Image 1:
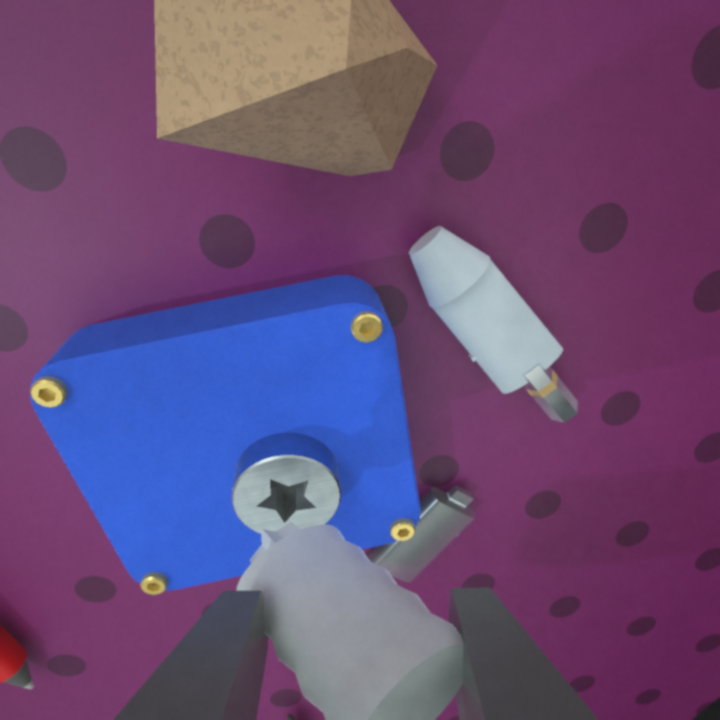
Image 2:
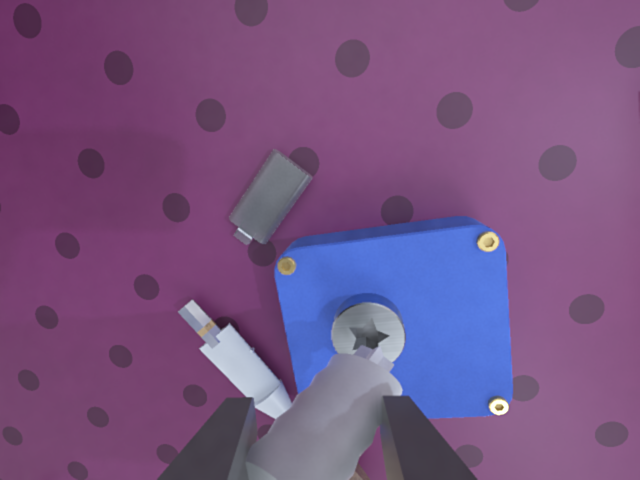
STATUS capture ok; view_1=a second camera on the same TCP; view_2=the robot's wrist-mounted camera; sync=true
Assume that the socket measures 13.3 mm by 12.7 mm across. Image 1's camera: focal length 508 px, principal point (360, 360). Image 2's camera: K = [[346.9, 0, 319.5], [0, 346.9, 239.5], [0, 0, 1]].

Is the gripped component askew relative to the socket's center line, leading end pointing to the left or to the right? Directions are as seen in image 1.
Left
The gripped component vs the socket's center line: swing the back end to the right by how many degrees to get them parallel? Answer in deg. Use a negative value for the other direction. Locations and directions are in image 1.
-27.1
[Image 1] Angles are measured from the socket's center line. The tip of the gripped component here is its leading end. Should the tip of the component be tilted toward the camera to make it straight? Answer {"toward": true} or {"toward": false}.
{"toward": true}
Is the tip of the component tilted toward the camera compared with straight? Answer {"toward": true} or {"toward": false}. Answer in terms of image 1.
{"toward": false}
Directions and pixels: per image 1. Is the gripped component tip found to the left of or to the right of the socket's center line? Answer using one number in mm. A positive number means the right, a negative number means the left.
-2.4
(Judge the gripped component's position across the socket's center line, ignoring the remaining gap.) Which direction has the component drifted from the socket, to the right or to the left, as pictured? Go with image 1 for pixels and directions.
It has drifted to the left.
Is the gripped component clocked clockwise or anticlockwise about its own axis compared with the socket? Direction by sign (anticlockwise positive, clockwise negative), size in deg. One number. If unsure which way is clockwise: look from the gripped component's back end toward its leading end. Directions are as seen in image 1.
-3.7
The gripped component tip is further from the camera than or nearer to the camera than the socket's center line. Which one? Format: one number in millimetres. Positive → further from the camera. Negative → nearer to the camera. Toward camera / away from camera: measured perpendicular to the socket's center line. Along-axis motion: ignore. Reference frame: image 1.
+0.6
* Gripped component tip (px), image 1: (274, 545)
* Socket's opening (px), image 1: (287, 499)
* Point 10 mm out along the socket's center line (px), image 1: (286, 534)
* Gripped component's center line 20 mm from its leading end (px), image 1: (327, 602)
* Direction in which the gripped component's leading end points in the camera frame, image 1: [-0.58, -0.19, 0.80]
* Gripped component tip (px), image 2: (376, 358)
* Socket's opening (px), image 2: (368, 337)
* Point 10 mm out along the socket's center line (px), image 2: (368, 354)
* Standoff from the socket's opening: 12.1 mm
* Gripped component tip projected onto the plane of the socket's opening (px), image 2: (375, 337)
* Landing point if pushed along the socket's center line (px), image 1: (276, 501)
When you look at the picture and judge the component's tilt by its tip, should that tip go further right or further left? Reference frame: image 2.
The tip should go further left.
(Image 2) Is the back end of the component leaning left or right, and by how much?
Left, 29.1°
